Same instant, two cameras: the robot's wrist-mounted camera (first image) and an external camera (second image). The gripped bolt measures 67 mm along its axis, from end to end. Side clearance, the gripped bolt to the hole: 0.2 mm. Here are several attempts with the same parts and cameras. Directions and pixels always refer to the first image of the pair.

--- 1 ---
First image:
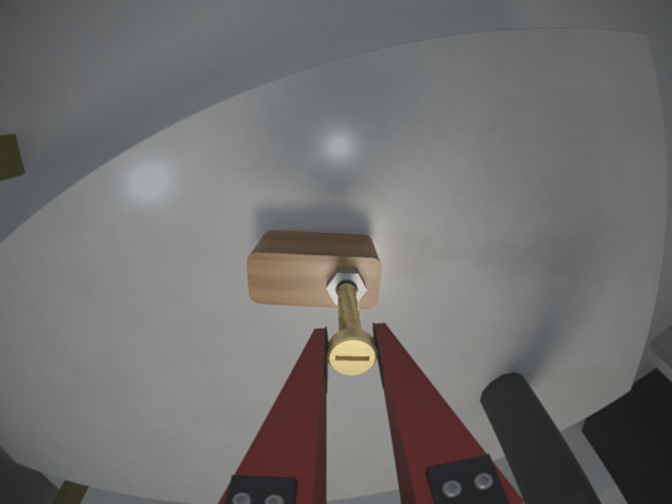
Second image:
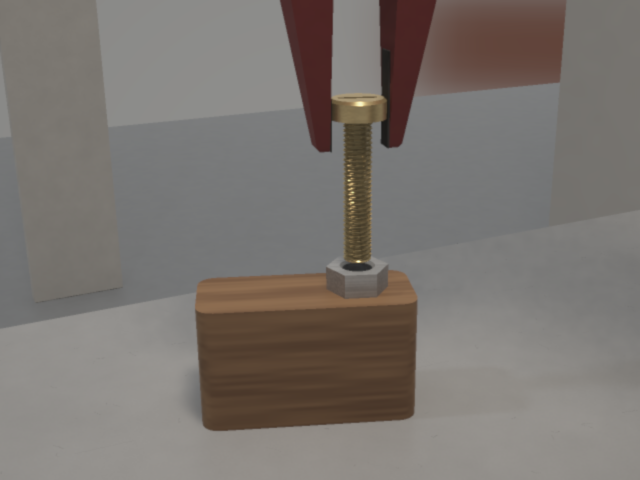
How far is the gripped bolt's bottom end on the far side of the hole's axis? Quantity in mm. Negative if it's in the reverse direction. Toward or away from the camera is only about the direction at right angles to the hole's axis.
0.0

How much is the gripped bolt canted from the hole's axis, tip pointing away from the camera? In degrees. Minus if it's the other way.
0

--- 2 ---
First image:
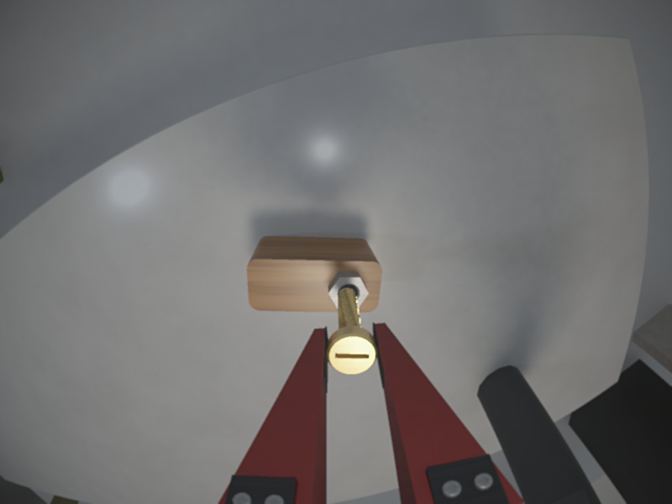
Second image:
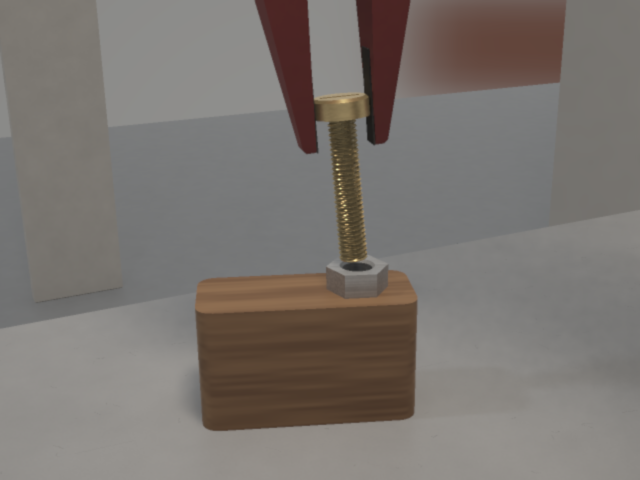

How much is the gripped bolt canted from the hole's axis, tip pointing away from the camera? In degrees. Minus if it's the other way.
4

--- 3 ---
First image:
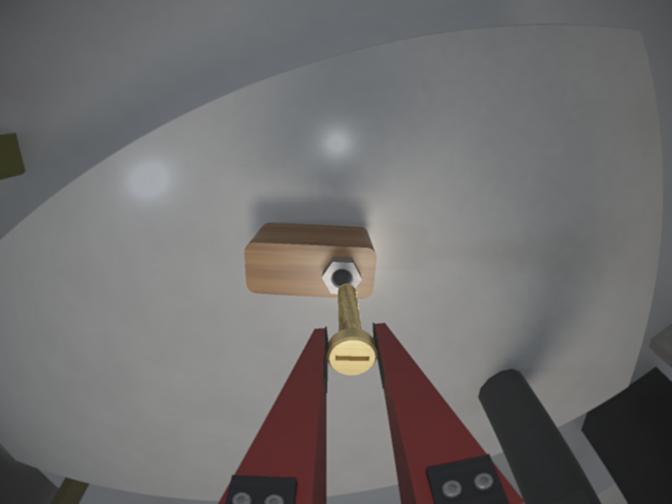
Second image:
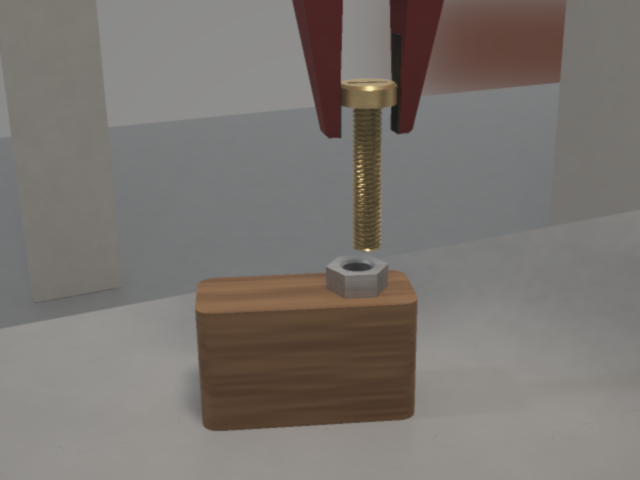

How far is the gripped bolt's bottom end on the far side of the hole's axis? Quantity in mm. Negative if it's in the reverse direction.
4.9

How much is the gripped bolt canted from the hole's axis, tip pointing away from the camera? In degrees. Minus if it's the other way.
0

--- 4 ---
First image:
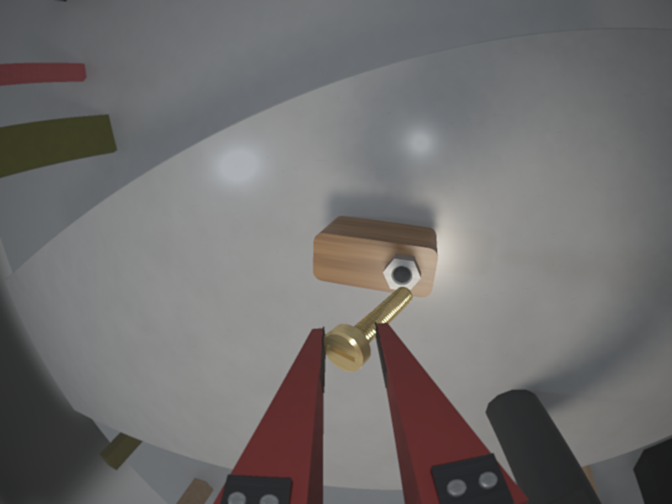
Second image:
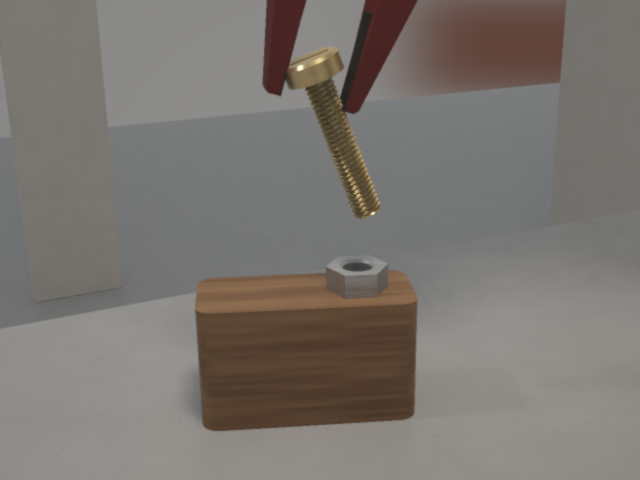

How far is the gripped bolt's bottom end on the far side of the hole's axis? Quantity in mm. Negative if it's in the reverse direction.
1.7

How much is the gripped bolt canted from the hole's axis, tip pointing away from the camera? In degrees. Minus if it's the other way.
-3

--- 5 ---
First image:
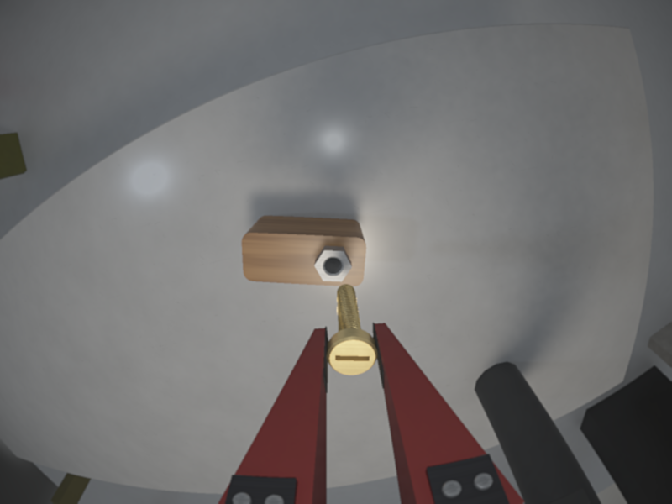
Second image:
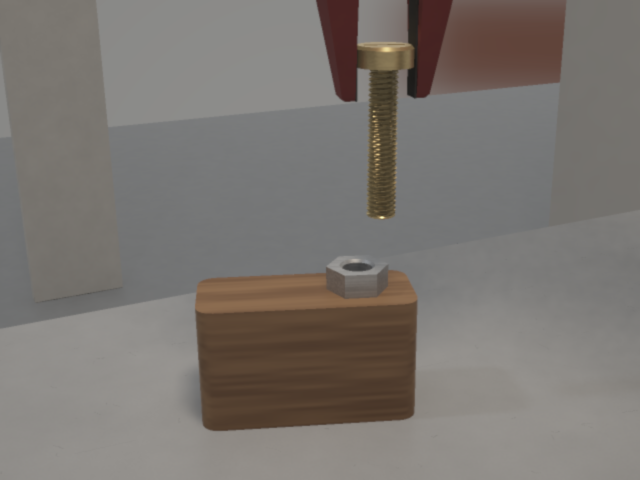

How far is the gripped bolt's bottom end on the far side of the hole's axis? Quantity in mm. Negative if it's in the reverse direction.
8.1

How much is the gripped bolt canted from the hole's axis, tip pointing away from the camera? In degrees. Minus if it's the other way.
0
